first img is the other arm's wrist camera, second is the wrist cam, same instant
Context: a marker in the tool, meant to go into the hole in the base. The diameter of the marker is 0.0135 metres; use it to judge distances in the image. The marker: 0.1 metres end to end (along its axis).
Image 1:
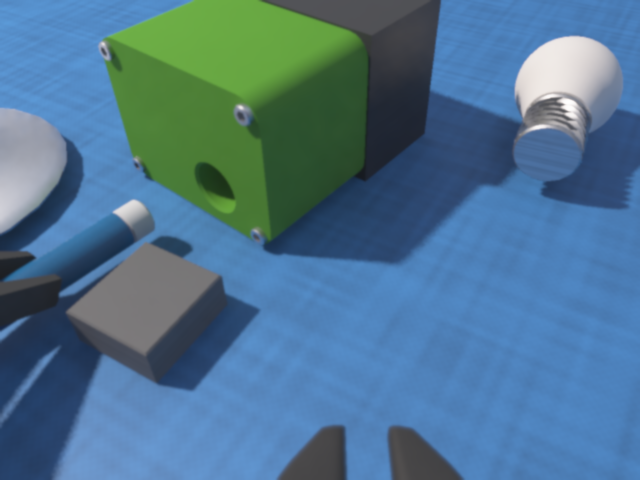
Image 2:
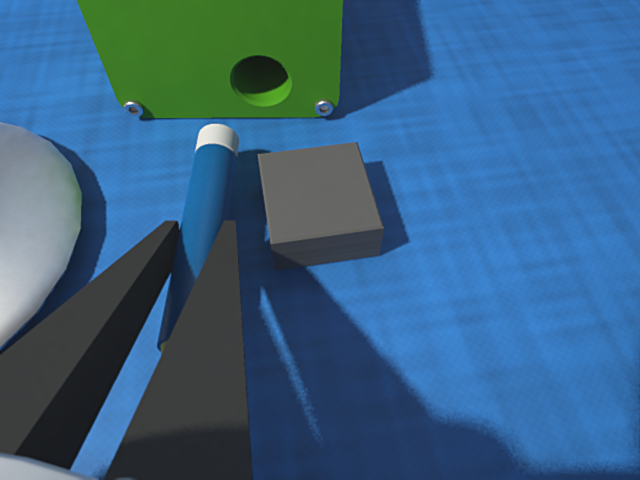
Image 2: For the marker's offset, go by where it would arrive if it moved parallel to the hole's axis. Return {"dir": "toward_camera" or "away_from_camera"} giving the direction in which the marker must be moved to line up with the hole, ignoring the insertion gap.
{"dir": "toward_camera"}
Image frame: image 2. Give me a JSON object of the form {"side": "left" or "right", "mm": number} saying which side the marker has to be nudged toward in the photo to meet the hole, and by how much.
{"side": "right", "mm": 11.7}
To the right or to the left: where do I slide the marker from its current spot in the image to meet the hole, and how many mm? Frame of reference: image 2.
To the right, 11.7 mm
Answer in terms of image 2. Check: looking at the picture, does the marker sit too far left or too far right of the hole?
Too far left
